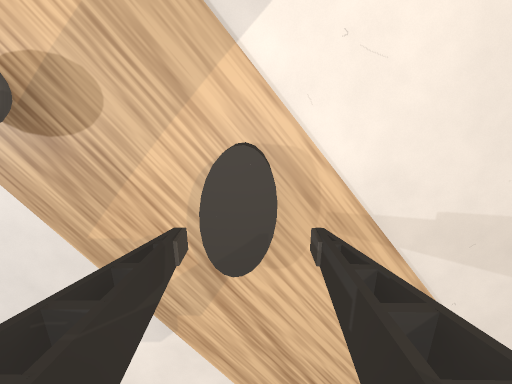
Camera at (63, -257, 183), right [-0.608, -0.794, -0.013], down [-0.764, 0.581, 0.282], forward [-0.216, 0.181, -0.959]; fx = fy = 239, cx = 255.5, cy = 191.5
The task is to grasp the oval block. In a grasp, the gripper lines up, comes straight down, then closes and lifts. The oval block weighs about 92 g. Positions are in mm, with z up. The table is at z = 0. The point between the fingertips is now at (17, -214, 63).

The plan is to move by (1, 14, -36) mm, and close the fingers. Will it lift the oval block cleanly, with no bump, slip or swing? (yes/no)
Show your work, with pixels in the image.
Open fingertips: (186, 224) and (282, 225)
Their height above the table: 27 mm
Way in: clear.
Between the pads: nothing. They close 4 mm short of it.
Answer: no

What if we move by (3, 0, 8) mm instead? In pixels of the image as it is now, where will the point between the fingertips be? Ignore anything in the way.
(244, 241)

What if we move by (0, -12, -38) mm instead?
(265, 203)

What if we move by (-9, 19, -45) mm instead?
(238, 233)

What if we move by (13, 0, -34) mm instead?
(239, 201)

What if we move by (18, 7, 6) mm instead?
(217, 227)

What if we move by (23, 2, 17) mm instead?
(214, 222)

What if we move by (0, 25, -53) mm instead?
(226, 224)

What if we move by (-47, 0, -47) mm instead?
(287, 253)
